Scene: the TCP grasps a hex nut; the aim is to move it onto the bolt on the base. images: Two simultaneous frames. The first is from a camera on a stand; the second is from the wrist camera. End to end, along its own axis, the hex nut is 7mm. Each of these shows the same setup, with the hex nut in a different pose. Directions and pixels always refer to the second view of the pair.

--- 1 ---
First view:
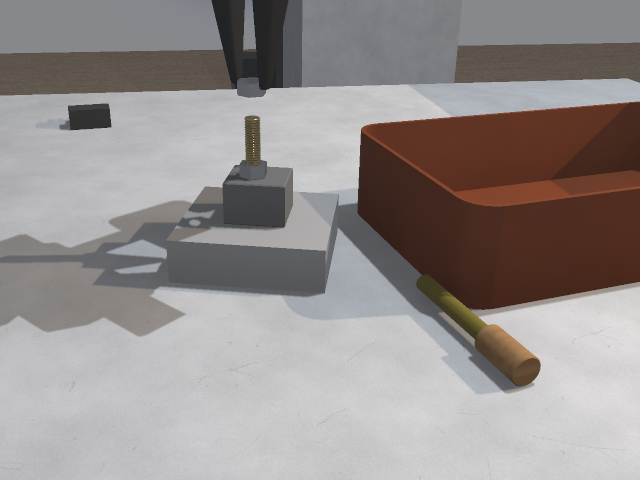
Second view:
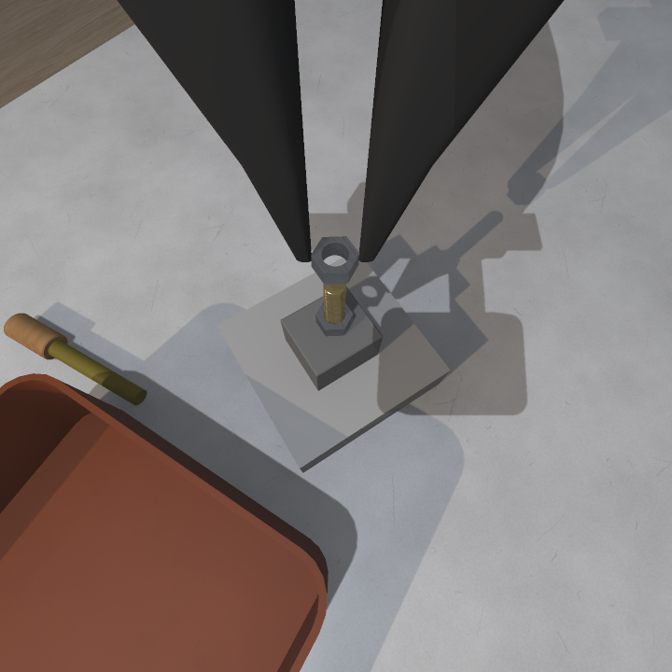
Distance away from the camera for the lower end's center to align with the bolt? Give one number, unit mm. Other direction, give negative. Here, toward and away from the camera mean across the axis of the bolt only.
0
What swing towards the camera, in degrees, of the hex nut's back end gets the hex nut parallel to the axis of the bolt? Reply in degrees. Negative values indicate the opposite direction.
0.0
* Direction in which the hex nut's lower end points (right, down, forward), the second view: [0.00, 0.39, 0.92]

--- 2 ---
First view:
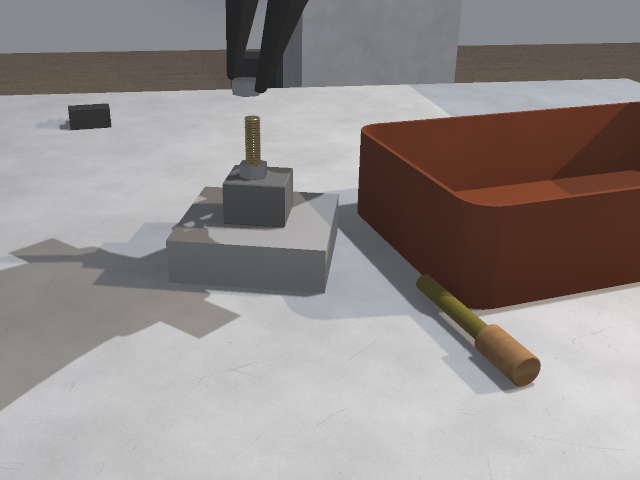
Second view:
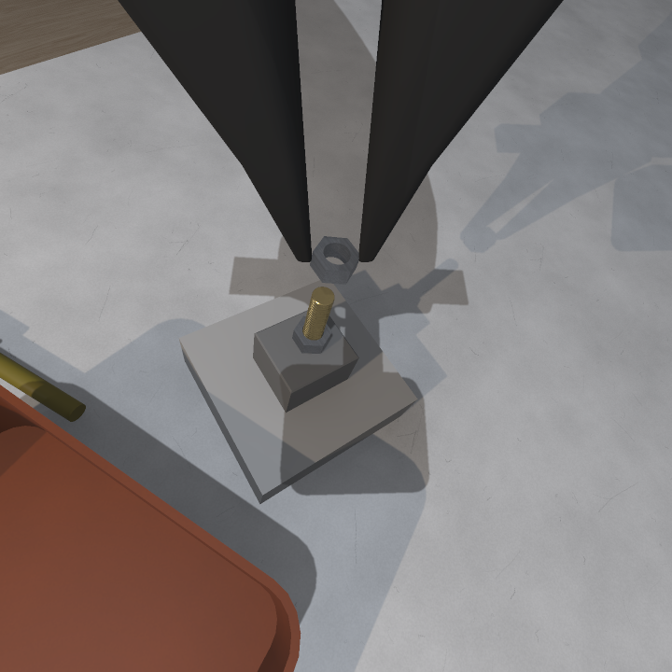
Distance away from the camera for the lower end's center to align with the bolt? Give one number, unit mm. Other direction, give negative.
-3
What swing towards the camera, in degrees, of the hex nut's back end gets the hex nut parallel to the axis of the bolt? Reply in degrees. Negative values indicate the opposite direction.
-0.5
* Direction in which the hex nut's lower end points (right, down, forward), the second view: [-0.18, 0.48, 0.85]

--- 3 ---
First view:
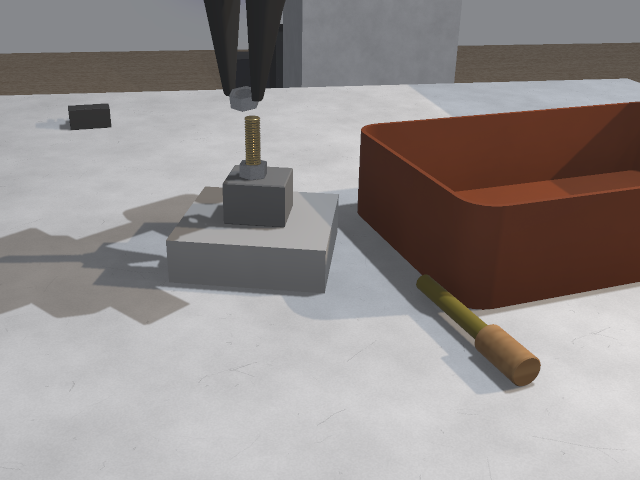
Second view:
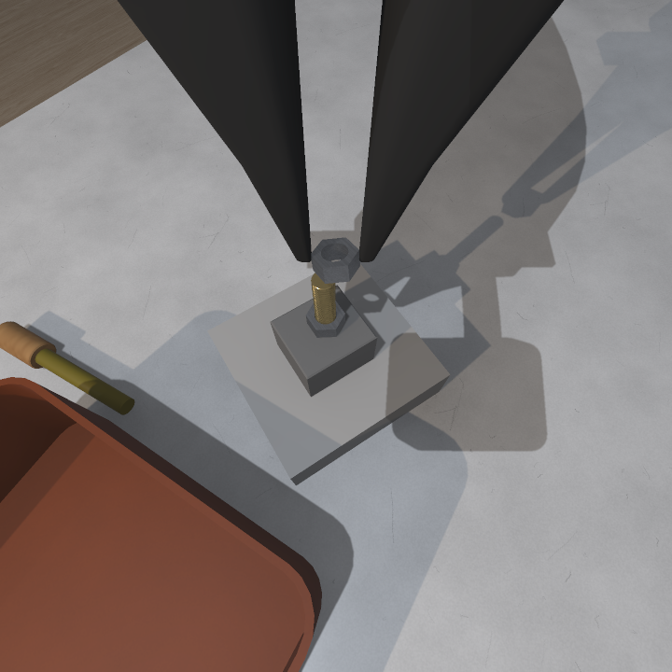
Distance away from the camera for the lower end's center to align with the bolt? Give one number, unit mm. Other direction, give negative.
0
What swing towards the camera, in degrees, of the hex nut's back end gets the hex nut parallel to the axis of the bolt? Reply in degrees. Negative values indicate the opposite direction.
12.7
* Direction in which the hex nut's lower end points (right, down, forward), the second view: [0.10, 0.62, 0.78]

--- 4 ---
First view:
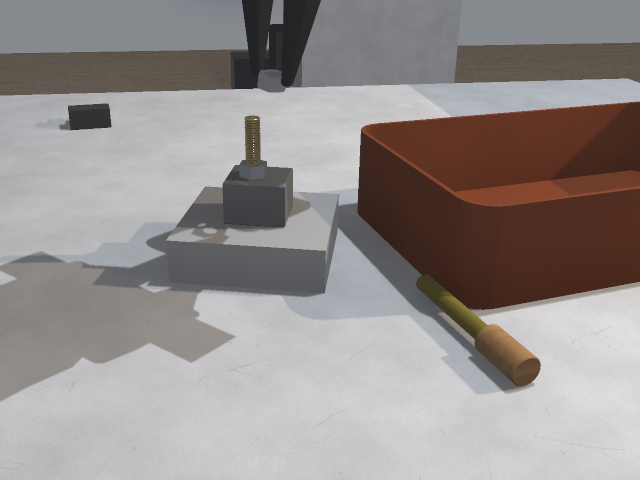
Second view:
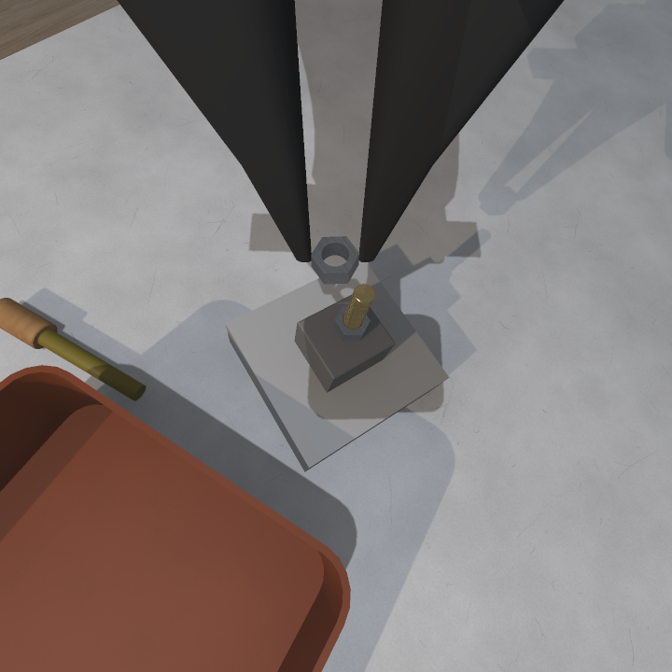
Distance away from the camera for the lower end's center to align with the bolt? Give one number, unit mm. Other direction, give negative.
4
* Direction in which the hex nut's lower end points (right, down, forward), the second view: [0.00, 0.39, 0.92]
